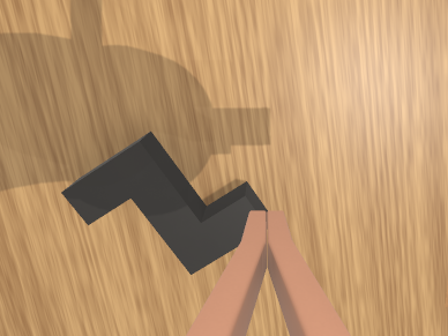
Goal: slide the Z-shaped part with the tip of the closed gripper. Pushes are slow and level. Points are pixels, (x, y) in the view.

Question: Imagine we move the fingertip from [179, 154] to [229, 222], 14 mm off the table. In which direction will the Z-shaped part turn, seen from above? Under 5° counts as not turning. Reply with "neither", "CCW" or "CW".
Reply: CW
